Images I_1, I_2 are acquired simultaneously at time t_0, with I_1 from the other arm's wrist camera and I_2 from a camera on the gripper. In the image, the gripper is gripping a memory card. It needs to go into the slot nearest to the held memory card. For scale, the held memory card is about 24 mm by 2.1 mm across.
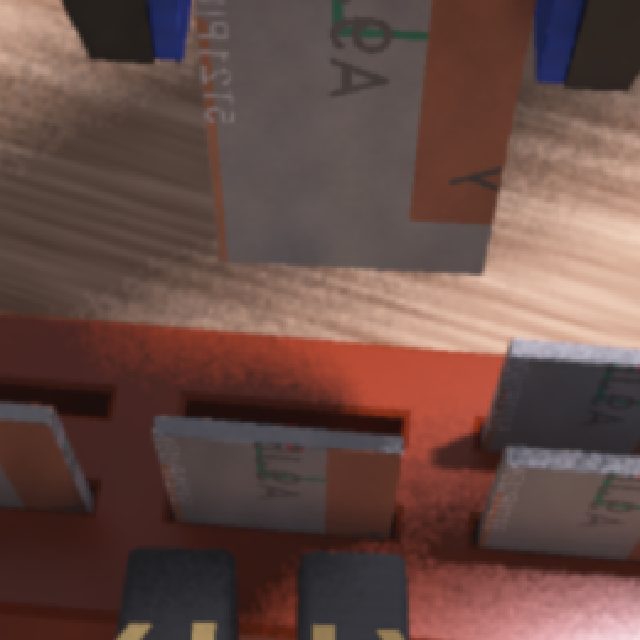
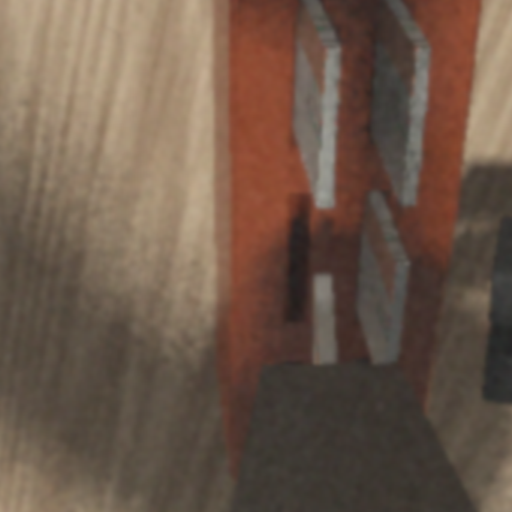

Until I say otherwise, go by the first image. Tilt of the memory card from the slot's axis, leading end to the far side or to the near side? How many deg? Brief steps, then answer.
If it were straight, the memory card would be seen about 35° from end-on
It's seen about 42° from end-on
Its back end leans 42 - 35 = 7° to the far side, so its leading end points to the near side
Answer: near side, 7°
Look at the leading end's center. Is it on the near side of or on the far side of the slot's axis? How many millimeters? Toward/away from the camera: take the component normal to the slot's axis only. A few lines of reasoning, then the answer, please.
The first image: leading end at (351,261), slot at (293,418)
The second image: leading end at (321,345), slot at (299,262)
Let g be the gap along the axis, d the offset away from the first image's camera, and s the offset to the right in the first image
s ≈ 5.7 mm
In the first image it looks 14.0 mm out along the axis: 0.46 g + 0.88 d - 0.04 s = 14.0
In the second image it looks 11.9 mm out along the axis: 0.57 g - 0.13 d - 0.81 s = 11.9
Solving: g = 29.2 mm, d = 0.9 mm
Answer: far side, 0.9 mm
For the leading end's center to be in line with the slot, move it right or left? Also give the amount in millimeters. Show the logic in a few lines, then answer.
Leading end at (351,261), slot at (293,418)
Gap along the axis ≈ 29.2 mm
Pushed straight in, it lands at (343,413)
Its miss has a component of 50.0 px right
Scale that way ≈ 8.75 px/mm
Offset = 50.0 / 8.75 = 5.7 mm
Answer: left, 5.7 mm
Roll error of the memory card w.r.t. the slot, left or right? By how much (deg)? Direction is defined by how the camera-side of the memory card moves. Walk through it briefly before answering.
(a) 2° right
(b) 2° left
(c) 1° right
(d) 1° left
Across its leading end, its midline runs from (220,254) to (482,268)
Matched to the slot, that would run from (220,250) to (482,271)
So it's rolled about 2° right
Answer: a
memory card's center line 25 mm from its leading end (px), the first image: (363,21)
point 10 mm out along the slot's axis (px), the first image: (292,374)
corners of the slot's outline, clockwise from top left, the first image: (185,396), (404,415), (402,440), (181,421)
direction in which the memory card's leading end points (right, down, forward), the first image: [-0.03, 0.45, 0.89]
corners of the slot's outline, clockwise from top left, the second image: (292,196), (312,195), (306,323), (287,324)
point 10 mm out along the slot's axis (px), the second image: (308,298)
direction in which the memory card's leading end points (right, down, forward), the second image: [0.05, -0.69, 0.72]
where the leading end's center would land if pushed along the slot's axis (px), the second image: (293,233)
